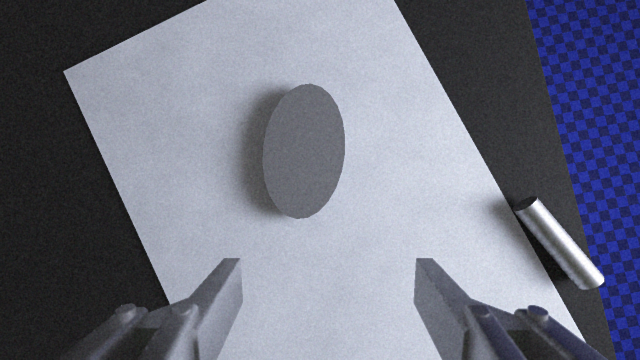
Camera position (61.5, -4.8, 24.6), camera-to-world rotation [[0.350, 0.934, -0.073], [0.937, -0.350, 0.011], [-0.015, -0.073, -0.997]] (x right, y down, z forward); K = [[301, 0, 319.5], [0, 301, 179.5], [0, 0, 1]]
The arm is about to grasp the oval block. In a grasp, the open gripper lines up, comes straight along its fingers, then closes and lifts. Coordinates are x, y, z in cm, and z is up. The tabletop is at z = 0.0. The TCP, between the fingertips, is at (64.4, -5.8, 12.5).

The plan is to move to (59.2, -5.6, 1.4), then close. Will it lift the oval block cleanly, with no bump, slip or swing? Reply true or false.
false

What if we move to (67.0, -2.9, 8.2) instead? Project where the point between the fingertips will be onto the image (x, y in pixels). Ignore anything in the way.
(395, 286)

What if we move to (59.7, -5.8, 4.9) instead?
(301, 182)

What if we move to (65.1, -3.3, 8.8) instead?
(377, 258)

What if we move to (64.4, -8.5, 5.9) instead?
(285, 268)
